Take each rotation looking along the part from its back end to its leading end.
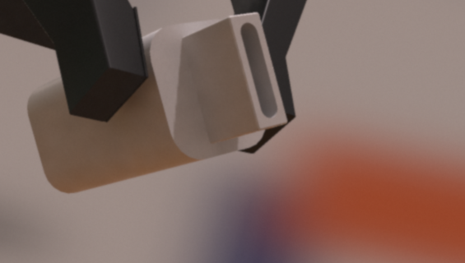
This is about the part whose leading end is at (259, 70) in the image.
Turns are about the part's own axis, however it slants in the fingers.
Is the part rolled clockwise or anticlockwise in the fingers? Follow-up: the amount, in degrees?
Clockwise, 22°
